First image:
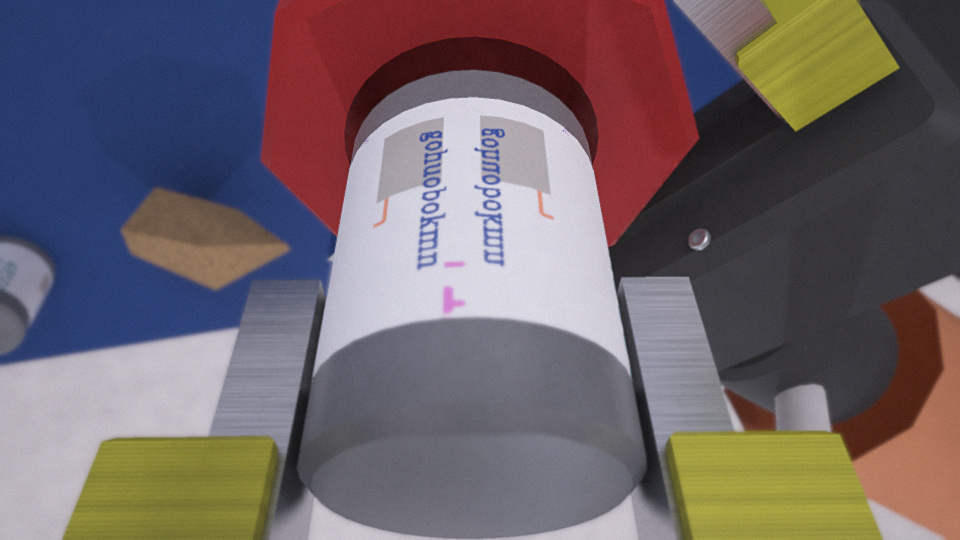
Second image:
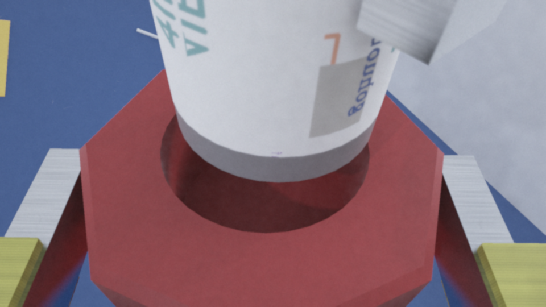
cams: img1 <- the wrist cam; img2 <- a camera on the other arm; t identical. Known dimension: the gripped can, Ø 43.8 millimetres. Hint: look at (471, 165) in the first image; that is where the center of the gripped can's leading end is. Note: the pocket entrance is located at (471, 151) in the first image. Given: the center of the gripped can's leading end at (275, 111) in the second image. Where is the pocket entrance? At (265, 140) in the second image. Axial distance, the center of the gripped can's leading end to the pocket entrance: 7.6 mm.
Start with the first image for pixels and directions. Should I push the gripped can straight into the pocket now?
No. Move the gripped can 3.1 mm away from the viewer. Then slide it straight in.
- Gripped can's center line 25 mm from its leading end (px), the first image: (471, 269)
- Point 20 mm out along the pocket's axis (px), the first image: (472, 225)
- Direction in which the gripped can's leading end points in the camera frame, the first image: [-0.01, -0.78, 0.62]
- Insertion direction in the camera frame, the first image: [-0.01, -0.79, 0.62]
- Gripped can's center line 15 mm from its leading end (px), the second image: (278, 54)
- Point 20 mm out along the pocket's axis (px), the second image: (267, 72)
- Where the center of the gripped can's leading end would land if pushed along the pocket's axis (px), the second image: (274, 134)
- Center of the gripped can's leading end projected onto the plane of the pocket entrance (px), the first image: (471, 139)
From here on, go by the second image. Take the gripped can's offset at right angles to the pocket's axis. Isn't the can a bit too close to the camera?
No
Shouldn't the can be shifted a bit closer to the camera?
Yes
